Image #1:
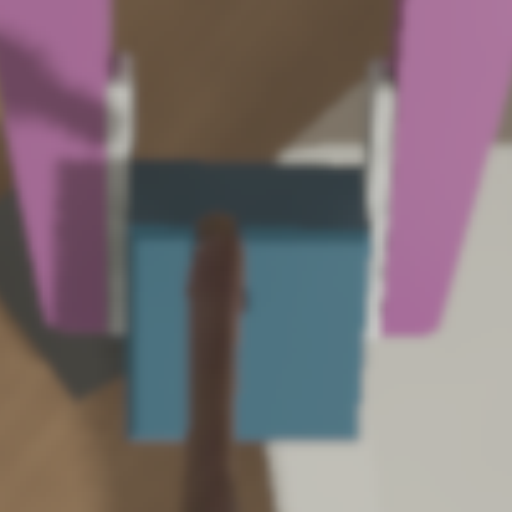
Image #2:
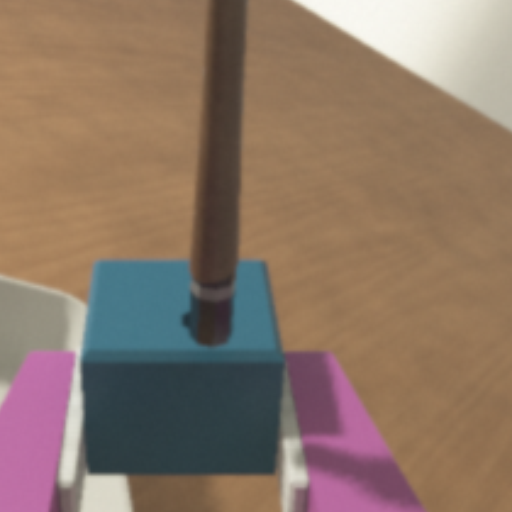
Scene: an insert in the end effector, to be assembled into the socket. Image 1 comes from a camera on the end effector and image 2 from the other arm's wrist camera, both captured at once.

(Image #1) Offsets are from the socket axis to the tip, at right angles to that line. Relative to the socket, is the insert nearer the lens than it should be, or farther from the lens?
Nearer

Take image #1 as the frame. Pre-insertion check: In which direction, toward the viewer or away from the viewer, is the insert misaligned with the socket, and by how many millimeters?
Toward the viewer, 8 mm

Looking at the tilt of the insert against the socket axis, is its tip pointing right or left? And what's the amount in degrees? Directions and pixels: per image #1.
1° right
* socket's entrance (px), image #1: (221, 300)
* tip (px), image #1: (217, 234)
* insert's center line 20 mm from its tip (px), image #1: (214, 325)
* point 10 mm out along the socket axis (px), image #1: (222, 347)
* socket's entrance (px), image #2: (202, 320)
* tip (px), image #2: (210, 335)
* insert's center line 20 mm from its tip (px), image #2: (218, 170)
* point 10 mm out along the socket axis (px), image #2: (203, 247)
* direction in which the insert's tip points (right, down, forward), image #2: [-0.02, 0.83, 0.56]
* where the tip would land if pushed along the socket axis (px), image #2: (209, 360)
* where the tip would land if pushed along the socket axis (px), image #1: (217, 219)

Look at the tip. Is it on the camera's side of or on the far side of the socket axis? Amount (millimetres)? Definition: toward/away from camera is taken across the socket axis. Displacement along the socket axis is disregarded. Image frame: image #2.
8 mm to the camera's side

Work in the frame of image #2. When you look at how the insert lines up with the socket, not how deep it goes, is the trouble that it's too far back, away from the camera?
No

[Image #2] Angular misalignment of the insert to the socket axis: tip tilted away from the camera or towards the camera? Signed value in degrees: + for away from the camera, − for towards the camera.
1
